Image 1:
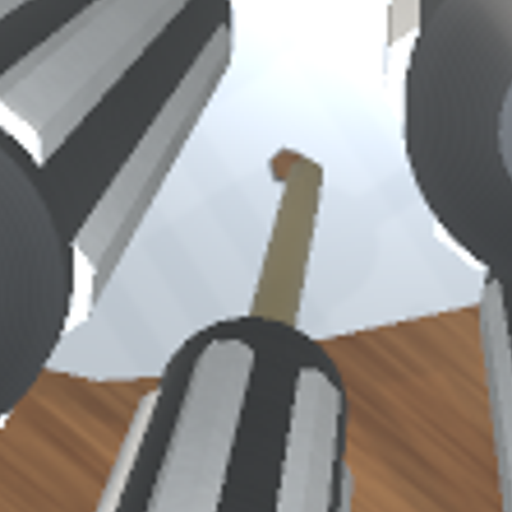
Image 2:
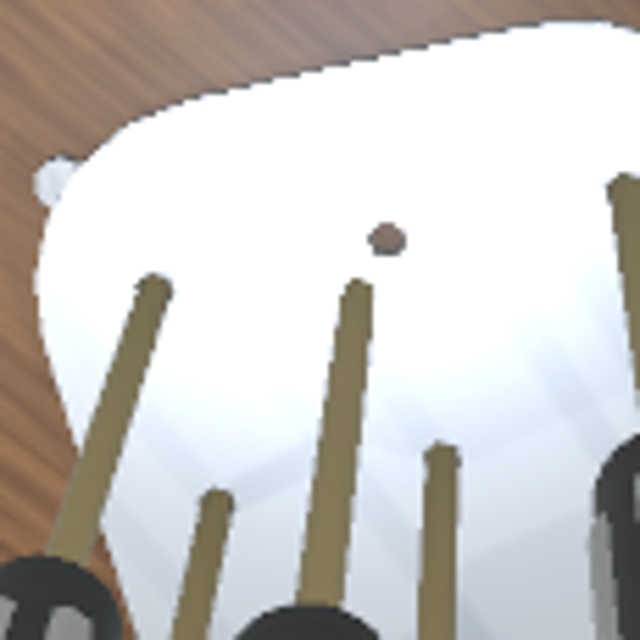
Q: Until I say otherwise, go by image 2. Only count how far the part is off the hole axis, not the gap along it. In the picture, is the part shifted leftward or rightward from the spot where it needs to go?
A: It's shifted leftward.

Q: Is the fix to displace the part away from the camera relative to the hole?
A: No

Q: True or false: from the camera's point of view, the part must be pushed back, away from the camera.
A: False
